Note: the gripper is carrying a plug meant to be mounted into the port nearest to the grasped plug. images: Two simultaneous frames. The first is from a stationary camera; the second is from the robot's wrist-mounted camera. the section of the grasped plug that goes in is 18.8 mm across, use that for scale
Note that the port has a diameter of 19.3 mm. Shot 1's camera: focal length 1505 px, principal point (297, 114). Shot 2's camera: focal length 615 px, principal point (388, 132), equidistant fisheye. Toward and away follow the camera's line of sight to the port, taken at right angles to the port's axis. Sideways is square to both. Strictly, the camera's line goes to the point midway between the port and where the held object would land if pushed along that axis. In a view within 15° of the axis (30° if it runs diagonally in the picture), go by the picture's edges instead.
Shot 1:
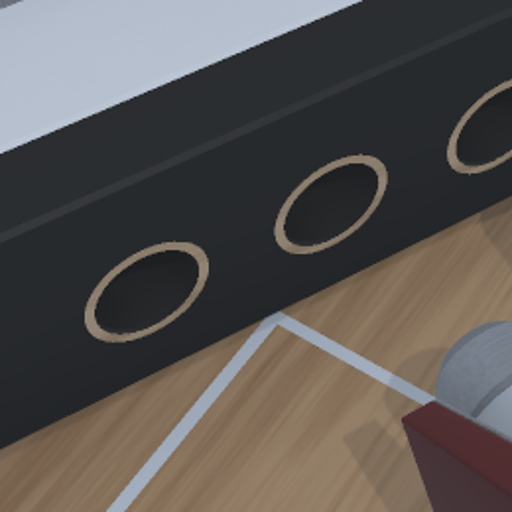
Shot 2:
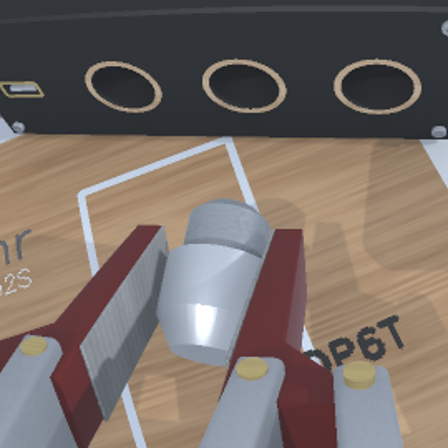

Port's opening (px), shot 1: (331, 205)
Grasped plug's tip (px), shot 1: (475, 351)
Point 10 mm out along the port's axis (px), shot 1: (362, 244)
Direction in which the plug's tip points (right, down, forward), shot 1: [-0.49, -0.62, 0.61]
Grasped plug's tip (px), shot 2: (231, 212)
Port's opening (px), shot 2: (243, 87)
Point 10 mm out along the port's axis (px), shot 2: (238, 117)
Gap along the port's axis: 38 mm
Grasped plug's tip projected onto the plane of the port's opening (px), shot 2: (253, 83)
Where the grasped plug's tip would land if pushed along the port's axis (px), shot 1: (346, 191)
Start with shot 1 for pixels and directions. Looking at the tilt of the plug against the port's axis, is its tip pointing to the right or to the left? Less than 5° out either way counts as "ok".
ok
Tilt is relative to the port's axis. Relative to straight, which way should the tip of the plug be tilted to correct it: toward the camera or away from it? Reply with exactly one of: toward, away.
toward
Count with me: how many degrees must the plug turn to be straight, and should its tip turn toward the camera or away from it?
2.0 degrees, toward the camera.
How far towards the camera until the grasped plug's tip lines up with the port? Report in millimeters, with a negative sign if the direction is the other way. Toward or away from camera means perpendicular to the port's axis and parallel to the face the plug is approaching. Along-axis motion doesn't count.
0
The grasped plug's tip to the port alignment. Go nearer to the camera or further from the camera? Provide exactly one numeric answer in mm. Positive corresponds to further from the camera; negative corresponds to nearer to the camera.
0
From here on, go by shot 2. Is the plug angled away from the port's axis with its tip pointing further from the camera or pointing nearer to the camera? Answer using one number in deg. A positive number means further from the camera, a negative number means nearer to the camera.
1.1
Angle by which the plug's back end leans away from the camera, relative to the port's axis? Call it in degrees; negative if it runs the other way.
-1.1
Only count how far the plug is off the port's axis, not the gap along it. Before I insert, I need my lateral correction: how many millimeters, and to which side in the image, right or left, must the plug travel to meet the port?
2 mm, left
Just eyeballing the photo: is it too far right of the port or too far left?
It's too far right.
